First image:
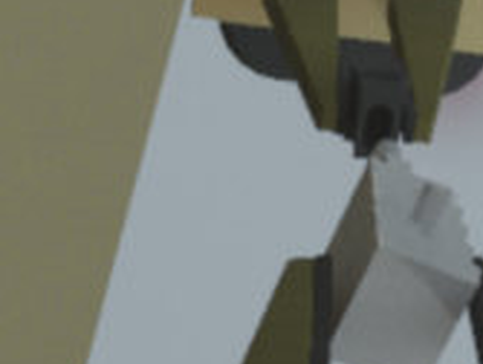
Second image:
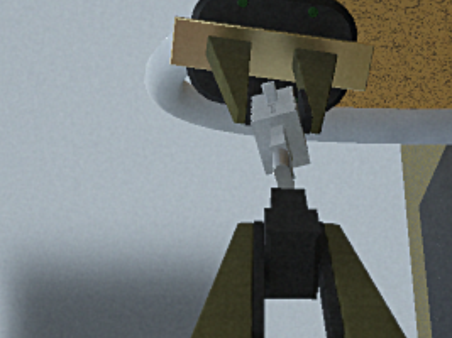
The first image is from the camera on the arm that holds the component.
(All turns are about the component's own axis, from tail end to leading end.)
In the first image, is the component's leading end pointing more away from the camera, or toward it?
away
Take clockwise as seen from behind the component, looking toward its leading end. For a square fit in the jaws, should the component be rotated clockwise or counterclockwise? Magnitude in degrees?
23.5° counterclockwise
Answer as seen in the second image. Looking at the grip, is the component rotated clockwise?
no
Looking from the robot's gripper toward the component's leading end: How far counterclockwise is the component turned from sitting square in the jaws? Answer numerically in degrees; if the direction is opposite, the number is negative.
-23.5
